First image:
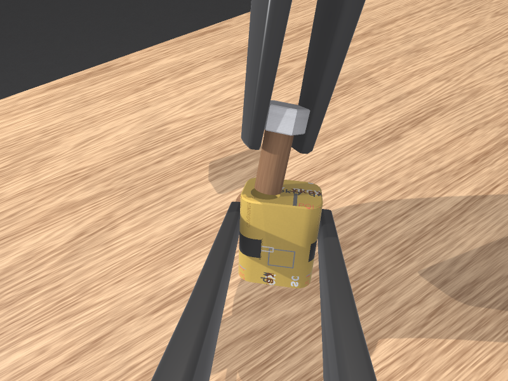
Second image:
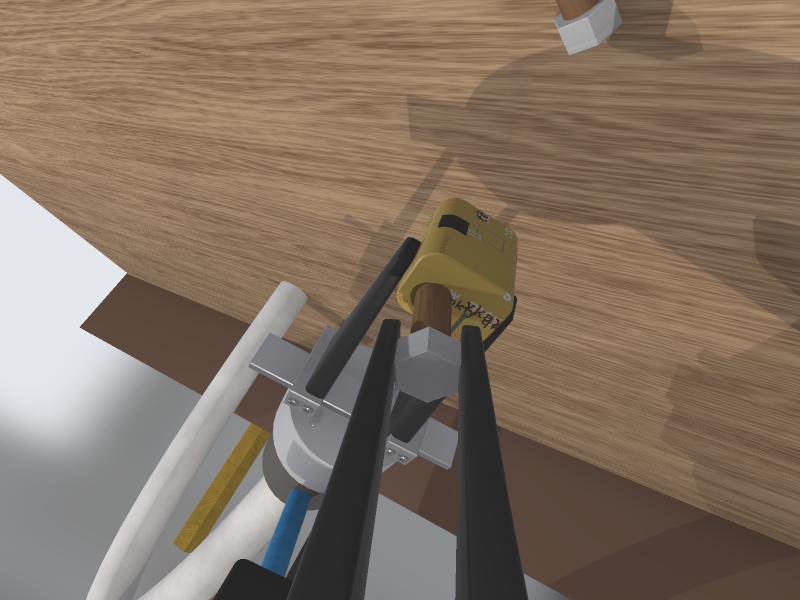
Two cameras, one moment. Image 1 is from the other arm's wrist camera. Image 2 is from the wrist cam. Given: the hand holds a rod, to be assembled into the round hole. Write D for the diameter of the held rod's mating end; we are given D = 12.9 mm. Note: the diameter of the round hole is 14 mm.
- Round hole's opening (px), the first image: (265, 192)
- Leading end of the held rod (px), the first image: (267, 189)
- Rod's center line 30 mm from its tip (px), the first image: (280, 126)
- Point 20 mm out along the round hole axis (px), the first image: (268, 151)
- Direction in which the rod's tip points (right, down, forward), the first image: [-0.18, 0.91, 0.37]
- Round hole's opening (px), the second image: (429, 298)
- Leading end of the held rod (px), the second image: (433, 297)
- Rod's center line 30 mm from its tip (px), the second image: (428, 356)
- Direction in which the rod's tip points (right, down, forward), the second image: [0.08, -0.59, 0.80]
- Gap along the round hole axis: 1.0 mm
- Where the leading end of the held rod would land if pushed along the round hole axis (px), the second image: (433, 296)
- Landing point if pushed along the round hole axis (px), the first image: (267, 191)
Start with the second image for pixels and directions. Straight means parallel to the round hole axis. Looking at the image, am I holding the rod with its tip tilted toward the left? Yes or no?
Yes
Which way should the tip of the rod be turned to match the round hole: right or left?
Right
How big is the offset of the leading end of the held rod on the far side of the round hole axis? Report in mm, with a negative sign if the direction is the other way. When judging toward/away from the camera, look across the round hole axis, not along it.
-1.7
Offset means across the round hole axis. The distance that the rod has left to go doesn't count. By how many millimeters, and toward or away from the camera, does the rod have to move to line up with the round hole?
1.7 mm away from the camera.
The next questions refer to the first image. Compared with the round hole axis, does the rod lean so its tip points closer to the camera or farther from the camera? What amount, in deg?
Closer, 3 deg
